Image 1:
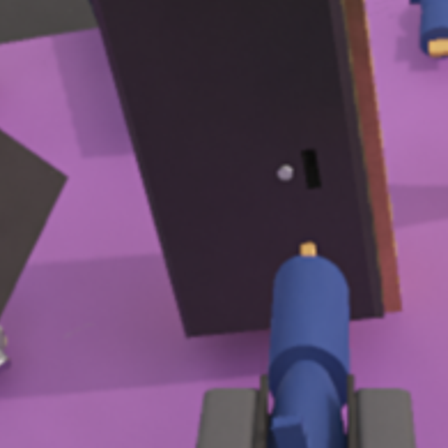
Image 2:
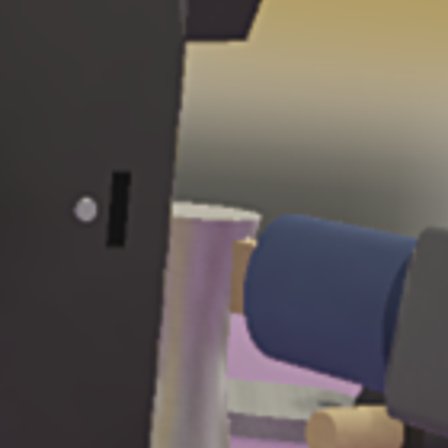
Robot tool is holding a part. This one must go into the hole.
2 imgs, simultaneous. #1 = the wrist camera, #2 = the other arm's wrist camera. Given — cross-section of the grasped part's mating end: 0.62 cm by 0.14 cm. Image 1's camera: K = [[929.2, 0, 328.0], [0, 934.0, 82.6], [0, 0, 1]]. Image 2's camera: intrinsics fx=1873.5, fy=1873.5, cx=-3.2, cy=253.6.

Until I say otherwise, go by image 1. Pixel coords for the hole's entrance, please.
(311, 169)

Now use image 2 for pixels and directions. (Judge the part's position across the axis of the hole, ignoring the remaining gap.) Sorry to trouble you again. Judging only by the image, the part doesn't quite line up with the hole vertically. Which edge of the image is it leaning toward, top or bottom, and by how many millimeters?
Bottom, 3.3 mm

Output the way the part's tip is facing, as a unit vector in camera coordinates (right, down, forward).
[-0.56, -0.16, 0.81]

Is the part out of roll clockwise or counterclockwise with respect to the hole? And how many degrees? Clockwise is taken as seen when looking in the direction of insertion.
counterclockwise, 3.1°

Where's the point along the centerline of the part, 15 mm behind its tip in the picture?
(364, 307)

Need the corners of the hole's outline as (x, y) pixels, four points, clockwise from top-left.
(112, 170), (131, 171), (125, 247), (105, 247)

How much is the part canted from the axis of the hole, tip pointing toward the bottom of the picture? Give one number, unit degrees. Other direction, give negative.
0.0

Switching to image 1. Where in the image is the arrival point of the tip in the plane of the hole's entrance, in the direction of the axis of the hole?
(313, 187)

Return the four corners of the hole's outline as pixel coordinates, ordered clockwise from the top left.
(300, 150), (315, 148), (322, 188), (307, 189)

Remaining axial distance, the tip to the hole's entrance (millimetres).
16.8 mm

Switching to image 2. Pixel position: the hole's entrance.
(118, 209)

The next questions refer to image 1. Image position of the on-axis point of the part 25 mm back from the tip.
(308, 409)

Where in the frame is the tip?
(312, 261)

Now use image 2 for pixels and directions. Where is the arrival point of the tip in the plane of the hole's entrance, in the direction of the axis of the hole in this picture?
(114, 245)

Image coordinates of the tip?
(236, 275)

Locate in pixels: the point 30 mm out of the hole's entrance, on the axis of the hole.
(353, 261)

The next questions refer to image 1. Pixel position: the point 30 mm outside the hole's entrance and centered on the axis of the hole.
(307, 311)

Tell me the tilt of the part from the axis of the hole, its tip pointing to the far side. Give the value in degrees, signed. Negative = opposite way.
0.0
